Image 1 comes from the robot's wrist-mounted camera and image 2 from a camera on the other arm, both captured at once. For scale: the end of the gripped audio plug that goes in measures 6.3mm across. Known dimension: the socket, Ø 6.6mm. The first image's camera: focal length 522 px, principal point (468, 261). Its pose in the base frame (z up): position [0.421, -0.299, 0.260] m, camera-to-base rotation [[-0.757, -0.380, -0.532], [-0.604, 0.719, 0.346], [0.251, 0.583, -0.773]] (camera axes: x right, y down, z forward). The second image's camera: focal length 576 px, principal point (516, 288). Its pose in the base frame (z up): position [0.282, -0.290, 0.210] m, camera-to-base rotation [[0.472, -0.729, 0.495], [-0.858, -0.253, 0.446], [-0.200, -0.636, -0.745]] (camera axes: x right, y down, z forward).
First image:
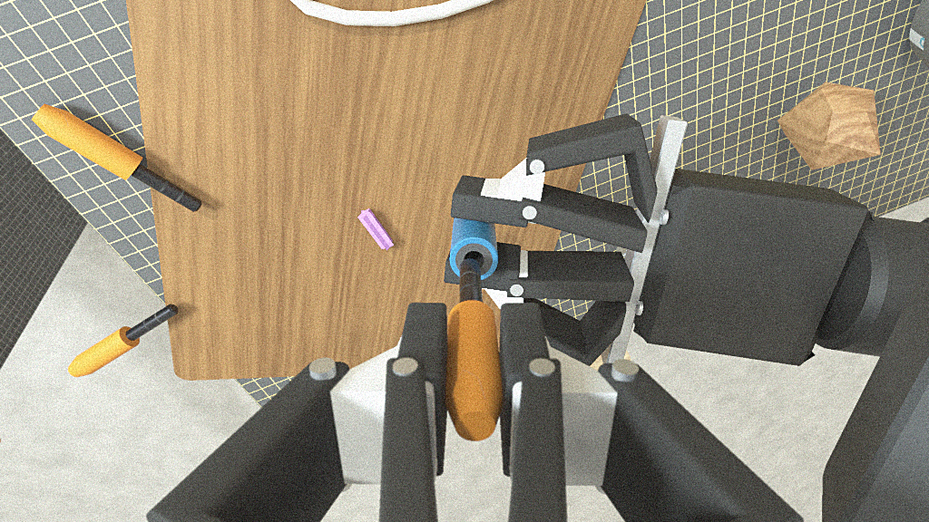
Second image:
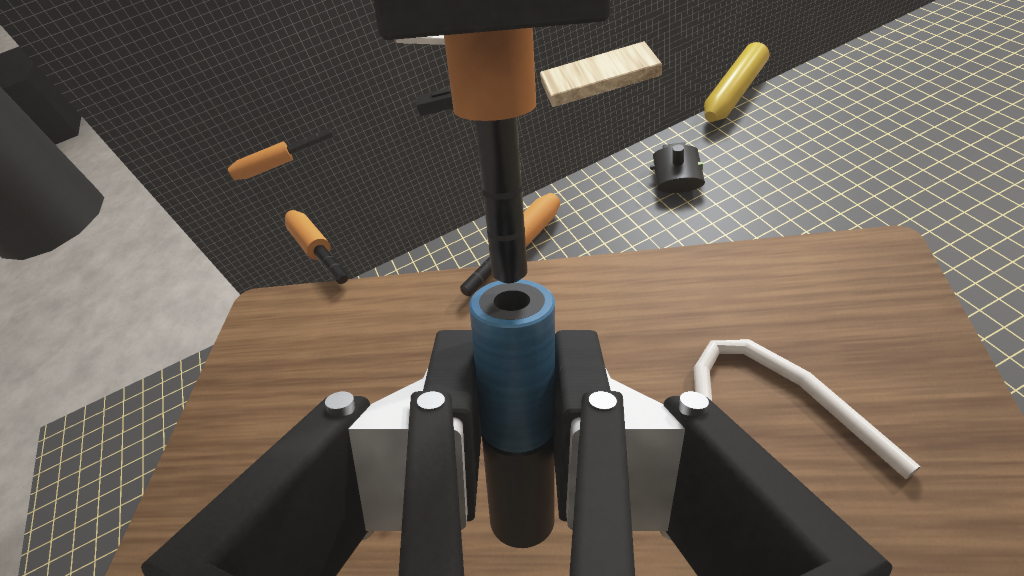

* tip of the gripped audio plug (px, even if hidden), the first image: (469, 266)
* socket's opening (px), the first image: (473, 260)
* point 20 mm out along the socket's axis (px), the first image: (473, 290)
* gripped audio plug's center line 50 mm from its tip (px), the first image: (473, 370)
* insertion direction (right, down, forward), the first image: [0.01, -0.43, 0.90]
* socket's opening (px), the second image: (511, 300)
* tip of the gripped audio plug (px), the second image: (510, 276)
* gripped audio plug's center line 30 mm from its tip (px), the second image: (494, 107)
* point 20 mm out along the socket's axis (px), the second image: (507, 197)
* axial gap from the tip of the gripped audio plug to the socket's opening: 4.3 mm
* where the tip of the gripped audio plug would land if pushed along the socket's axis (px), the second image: (511, 296)
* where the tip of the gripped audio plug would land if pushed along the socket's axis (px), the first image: (469, 260)

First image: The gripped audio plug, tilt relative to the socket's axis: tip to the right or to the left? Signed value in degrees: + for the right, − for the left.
-1

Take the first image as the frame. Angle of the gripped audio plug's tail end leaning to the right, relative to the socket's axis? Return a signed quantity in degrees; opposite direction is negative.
1

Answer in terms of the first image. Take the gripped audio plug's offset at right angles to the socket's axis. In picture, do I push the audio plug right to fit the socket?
Yes

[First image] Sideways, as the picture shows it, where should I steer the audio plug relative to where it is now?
Further right

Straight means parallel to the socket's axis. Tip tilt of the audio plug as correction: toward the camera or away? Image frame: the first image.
As correction, the tip should be tilted 2° away from the camera.

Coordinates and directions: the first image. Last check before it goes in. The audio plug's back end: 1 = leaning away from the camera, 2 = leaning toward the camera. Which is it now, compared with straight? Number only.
1
